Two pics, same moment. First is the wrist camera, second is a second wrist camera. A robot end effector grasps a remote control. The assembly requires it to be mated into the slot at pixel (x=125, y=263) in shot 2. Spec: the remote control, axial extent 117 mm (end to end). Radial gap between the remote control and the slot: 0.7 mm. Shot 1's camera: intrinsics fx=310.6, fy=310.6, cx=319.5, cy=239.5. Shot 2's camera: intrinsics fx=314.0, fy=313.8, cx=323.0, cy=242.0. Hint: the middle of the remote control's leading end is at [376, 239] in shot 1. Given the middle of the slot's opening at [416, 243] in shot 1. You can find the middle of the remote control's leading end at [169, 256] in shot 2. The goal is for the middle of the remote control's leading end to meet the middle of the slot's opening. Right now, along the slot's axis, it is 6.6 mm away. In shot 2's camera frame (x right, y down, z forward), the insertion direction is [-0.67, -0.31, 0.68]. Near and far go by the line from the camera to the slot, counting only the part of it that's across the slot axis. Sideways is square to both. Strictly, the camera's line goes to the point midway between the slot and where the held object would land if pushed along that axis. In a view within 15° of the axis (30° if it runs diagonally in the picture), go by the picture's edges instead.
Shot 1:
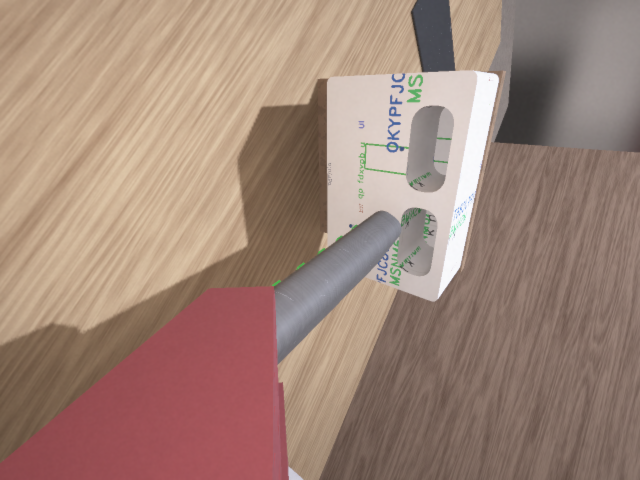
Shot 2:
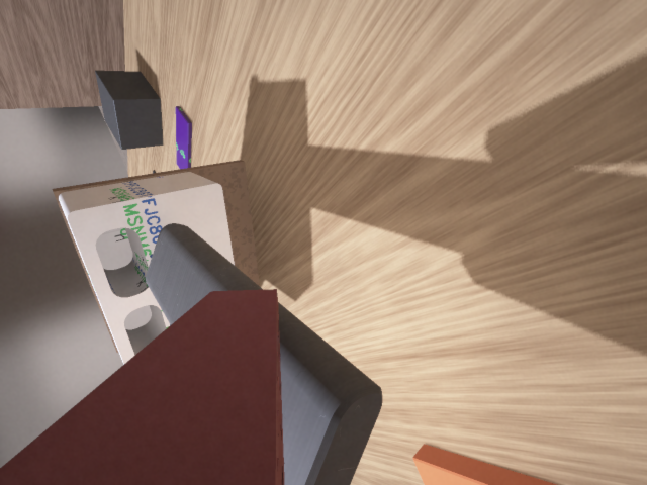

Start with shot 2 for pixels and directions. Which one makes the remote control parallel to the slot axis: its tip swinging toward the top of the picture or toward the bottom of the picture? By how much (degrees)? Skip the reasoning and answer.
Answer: 1° up
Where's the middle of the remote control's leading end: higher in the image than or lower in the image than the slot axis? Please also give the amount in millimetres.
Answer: 0.6 mm higher
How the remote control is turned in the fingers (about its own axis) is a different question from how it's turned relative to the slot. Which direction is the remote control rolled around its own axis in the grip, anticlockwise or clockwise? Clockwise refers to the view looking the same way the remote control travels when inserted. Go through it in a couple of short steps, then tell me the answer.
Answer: Across its tip, its midline runs from [159, 286] to [179, 226]
Square in the fingers, that would run from [176, 283] to [161, 226]
So it's rolled about 29° clockwise
Answer: clockwise
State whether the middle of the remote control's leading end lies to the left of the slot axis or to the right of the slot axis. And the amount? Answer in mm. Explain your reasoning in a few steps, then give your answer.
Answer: Tip at [169, 256], slot at [125, 263]
Gap along the axis ≈ 6.6 mm
Pushed straight in, it lands at [164, 251]
Its miss has a component of 41.2 px to the right
Scale that way ≈ 2.49 px/mm
Offset = 41.2 / 2.49 = 16.5 mm
Answer: 16.5 mm right
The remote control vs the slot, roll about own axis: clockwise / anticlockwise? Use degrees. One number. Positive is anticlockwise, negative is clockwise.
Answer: -29
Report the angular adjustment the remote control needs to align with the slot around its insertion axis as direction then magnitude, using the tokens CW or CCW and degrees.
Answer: CCW 29
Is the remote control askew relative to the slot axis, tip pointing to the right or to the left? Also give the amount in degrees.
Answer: 3° right
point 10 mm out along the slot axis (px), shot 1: [407, 251]
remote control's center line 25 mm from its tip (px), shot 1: [349, 263]
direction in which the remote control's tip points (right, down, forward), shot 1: [0.57, -0.38, 0.73]
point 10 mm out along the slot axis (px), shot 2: [131, 272]
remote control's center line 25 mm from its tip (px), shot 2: [186, 277]
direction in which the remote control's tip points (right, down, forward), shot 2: [-0.63, -0.30, 0.72]
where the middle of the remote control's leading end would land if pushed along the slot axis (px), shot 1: [382, 234]
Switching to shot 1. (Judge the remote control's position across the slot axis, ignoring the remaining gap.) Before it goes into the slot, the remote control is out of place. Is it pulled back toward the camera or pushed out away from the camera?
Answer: Pushed out
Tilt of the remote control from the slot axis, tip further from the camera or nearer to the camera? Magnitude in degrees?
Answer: 1° further
